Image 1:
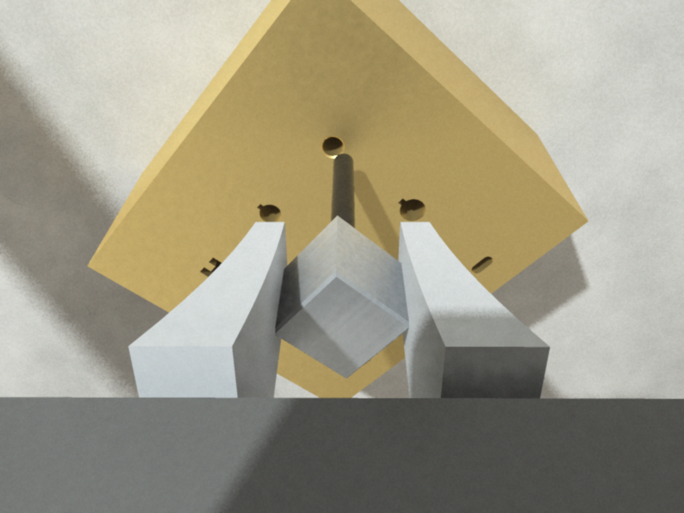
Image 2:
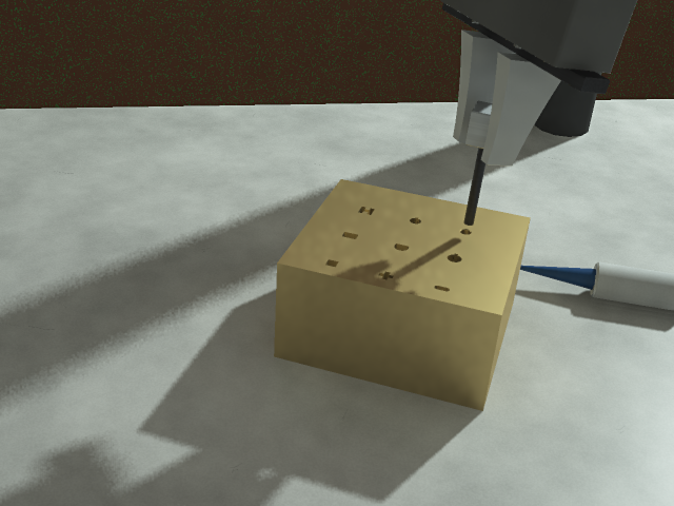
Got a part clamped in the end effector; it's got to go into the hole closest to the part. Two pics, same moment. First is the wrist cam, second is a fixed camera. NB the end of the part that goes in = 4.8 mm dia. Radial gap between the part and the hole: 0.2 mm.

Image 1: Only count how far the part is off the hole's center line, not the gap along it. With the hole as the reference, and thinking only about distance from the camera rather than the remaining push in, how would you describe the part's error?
Further from the camera than the target
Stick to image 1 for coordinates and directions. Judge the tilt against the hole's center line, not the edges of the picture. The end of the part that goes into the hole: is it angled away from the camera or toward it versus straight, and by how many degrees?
Away from the camera, 2.1°
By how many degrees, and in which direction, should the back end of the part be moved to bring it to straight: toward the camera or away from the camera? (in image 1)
2.1°, away from the camera
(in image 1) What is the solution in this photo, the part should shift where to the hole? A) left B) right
A
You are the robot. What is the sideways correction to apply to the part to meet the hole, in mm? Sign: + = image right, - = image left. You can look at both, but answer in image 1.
-2.7 mm
